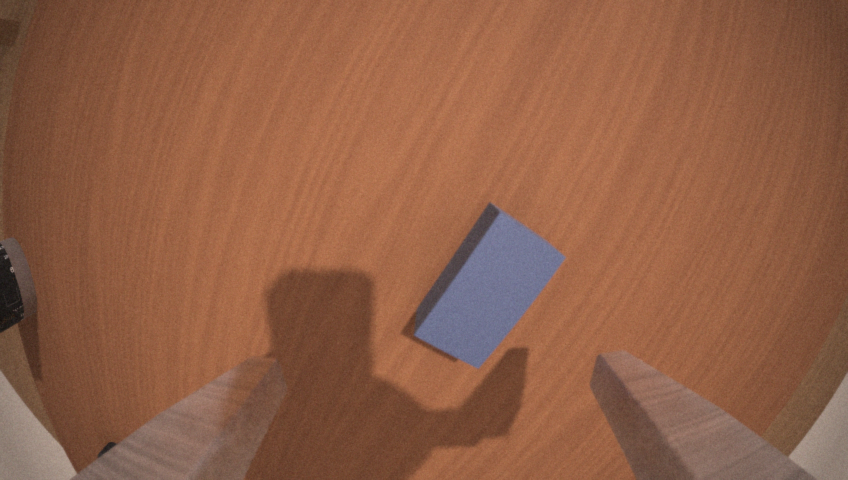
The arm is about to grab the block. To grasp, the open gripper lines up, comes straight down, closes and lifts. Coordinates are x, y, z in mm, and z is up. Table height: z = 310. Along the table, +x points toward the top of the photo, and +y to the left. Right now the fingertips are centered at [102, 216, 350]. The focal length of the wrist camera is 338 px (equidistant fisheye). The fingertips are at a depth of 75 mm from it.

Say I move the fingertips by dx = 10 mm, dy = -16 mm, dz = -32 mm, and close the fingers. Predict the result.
It's held firmly, and lifts cleanly.

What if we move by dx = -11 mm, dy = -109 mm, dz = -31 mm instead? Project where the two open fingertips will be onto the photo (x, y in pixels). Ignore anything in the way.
[623, 341] and [748, 316]

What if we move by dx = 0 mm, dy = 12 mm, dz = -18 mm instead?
[271, 335] and [532, 336]

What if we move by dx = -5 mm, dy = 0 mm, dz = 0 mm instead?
[287, 390] and [588, 385]

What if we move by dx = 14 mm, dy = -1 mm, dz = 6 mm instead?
[263, 340] and [620, 333]

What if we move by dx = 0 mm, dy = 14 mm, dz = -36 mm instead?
[285, 310] and [512, 310]

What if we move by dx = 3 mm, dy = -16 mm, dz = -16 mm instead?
[355, 338] and [620, 326]

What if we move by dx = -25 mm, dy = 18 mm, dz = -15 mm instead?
[268, 399] and [505, 408]
